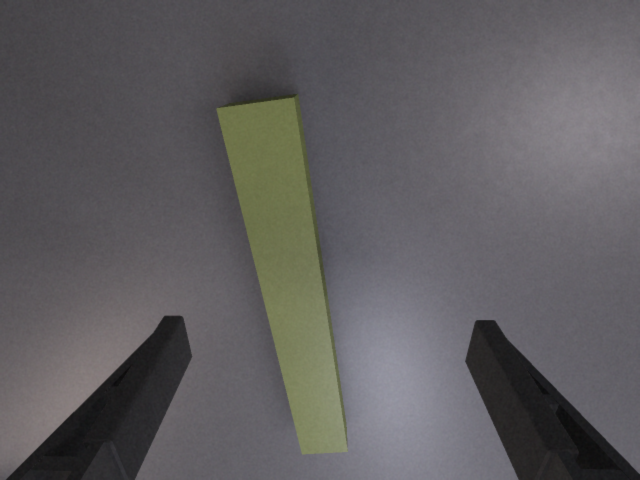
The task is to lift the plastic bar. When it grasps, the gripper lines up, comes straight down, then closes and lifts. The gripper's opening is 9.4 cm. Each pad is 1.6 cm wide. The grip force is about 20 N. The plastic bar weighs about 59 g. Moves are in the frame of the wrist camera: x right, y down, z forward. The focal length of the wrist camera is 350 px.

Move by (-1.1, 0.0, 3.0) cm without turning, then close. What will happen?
It's held firmly, and lifts cleanly.
